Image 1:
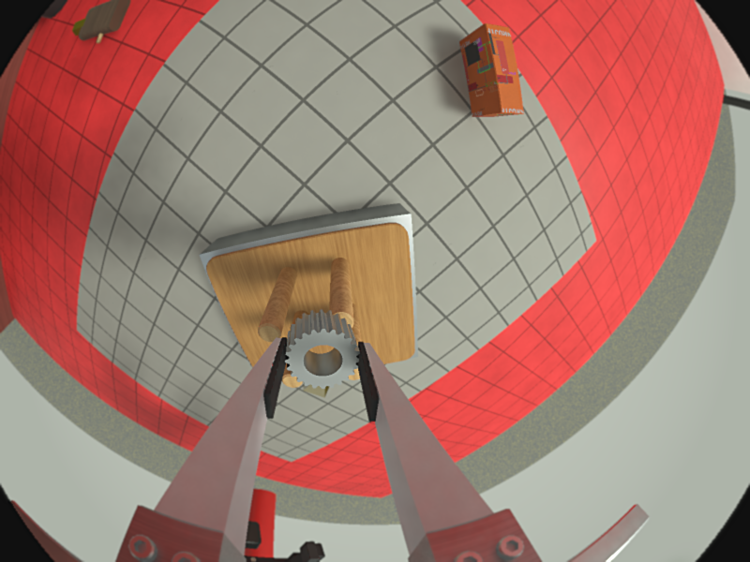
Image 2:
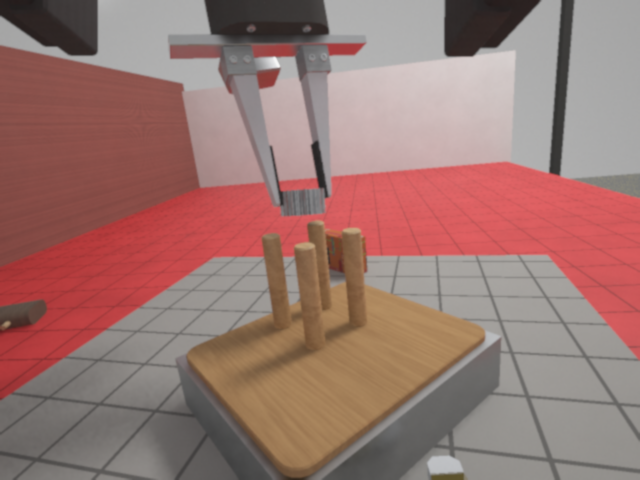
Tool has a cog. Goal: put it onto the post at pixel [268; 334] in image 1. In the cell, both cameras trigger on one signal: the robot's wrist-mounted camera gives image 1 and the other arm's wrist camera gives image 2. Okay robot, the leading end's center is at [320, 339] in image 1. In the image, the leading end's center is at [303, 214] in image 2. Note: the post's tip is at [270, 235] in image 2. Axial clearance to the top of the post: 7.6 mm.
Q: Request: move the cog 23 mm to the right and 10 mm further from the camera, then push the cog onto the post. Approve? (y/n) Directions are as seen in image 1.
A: No. That move goes the wrong way. Swing the cog's tail end 4° to the left and 10° further from the camera, pivoting on its leading end. Move the cog 23 mm to the left and 10 mm further from the camera. Then guide it straight on.
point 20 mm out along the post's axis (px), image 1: [259, 364]
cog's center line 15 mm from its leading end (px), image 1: [323, 360]
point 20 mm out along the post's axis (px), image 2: [265, 203]
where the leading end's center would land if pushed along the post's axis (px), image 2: [304, 225]
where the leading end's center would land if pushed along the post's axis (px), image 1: [321, 328]
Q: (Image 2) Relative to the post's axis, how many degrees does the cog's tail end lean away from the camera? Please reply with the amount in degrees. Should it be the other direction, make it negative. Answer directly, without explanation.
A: 10
